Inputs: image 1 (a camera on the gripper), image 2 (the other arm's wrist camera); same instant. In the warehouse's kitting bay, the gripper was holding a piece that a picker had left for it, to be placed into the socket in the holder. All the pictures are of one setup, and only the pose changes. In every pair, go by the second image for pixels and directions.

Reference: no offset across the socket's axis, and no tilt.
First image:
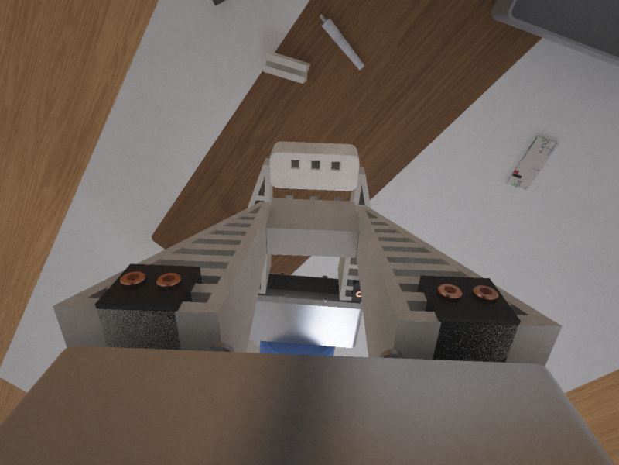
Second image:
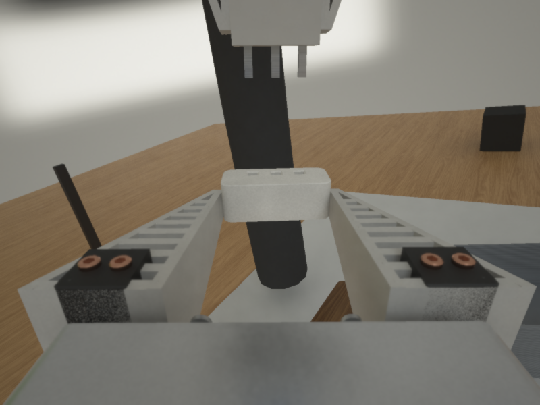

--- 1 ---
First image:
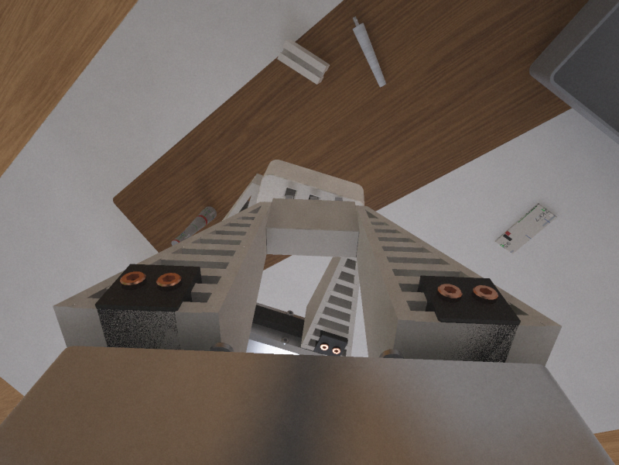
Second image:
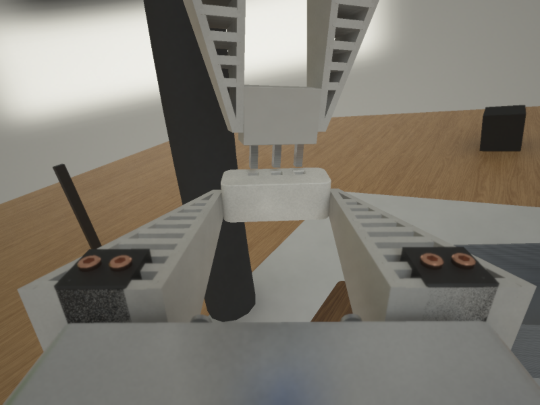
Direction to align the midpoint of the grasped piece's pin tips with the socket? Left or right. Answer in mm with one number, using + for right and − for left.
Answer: 0.1

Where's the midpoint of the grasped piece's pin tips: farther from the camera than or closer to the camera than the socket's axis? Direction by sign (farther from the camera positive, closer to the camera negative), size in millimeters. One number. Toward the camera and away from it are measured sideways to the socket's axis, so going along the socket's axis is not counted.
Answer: 2.0

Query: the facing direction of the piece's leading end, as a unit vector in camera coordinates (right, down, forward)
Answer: [-0.05, 0.92, 0.39]

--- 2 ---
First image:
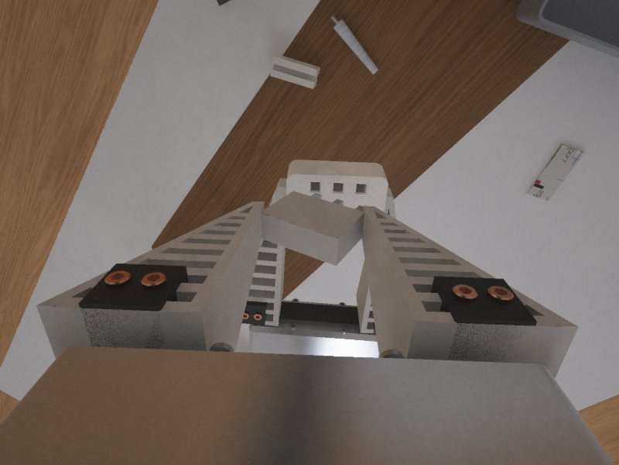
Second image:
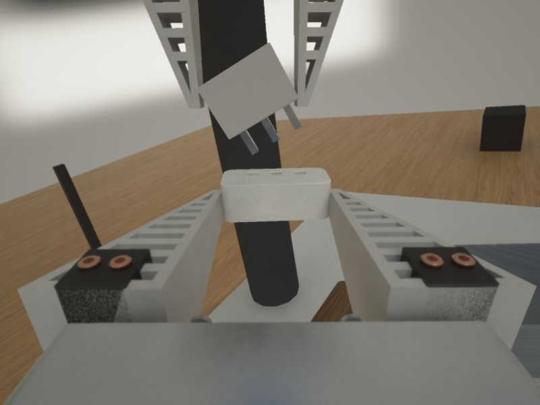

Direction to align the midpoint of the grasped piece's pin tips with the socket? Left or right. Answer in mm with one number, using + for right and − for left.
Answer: -0.3

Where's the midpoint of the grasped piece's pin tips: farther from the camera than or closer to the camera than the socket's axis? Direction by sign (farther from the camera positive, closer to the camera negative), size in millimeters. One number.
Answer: -0.2

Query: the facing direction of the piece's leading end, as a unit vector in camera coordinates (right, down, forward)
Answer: [0.50, 0.78, 0.38]
